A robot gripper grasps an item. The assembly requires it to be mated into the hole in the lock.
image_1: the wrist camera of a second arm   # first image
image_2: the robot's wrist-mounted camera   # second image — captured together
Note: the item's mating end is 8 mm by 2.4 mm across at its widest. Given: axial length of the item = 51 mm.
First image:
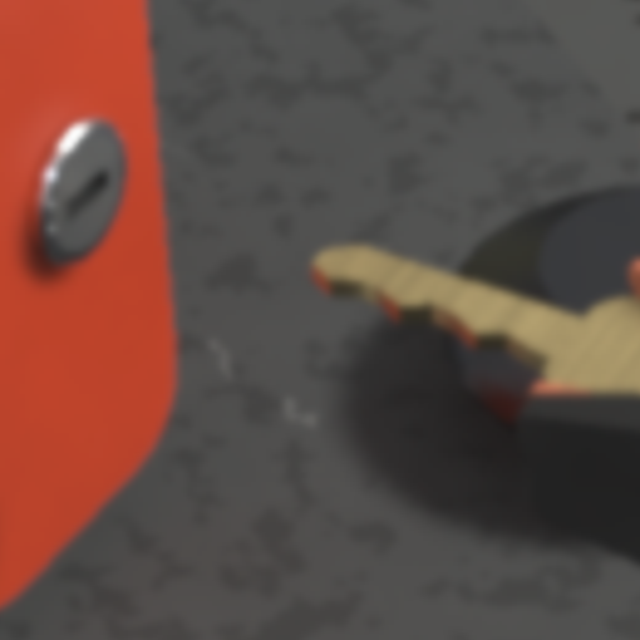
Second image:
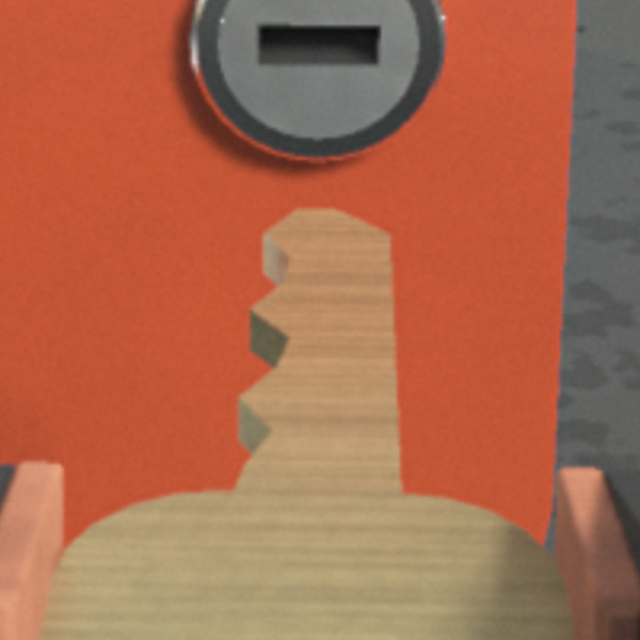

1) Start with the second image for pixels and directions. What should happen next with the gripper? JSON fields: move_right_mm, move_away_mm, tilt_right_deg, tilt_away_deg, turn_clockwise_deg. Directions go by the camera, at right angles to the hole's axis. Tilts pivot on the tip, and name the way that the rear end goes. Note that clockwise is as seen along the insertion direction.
{"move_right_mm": -0.1, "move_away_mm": 0.2, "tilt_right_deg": 0, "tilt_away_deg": -1, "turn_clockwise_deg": 0}
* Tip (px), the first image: (318, 265)
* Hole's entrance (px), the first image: (86, 194)
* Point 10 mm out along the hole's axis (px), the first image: (159, 217)
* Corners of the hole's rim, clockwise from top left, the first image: (64, 202), (106, 165), (108, 186), (67, 223)
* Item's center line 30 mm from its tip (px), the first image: (569, 350)
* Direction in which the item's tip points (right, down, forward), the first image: [-0.81, -0.28, 0.52]
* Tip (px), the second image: (318, 229)
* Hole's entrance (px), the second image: (318, 45)
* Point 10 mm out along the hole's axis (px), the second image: (318, 98)
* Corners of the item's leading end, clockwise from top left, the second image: (297, 209), (339, 210), (338, 249), (296, 248)
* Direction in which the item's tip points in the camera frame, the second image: [0.01, -0.31, 0.95]
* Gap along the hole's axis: 30.9 mm
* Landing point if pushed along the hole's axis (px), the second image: (319, 41)
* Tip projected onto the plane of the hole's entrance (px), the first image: (86, 192)
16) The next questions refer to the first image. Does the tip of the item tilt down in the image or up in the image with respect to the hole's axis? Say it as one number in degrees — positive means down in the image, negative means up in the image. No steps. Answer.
-1.1
